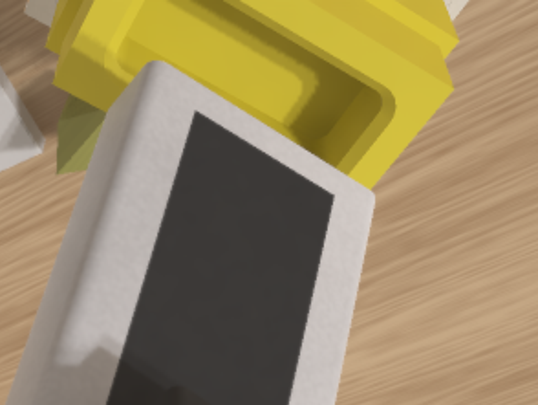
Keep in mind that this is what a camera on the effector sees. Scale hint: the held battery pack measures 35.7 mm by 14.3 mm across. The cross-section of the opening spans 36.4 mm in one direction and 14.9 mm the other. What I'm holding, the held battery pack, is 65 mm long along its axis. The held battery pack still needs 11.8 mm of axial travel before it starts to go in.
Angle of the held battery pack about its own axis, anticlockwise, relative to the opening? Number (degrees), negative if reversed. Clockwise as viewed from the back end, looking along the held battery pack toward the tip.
-3
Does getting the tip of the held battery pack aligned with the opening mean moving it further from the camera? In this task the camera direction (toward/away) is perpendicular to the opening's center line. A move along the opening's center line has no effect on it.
no
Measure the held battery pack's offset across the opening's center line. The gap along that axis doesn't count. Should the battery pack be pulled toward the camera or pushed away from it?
pulled
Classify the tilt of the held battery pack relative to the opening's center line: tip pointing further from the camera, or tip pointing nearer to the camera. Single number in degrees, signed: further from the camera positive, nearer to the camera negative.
-18
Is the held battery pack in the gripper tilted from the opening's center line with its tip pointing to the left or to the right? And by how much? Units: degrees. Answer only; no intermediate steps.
14° right
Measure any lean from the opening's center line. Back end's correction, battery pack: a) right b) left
a
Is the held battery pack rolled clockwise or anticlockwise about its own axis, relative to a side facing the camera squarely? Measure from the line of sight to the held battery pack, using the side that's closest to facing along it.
clockwise
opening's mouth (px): (250, 86)
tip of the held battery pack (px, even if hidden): (243, 151)
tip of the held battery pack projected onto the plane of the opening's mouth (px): (241, 108)
